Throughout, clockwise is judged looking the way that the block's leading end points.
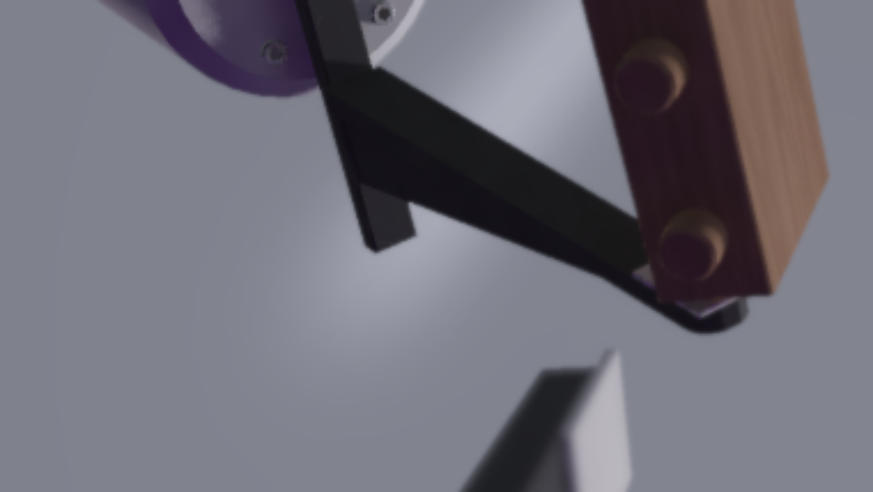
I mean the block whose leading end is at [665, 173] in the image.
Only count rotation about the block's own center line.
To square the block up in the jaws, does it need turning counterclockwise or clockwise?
counterclockwise
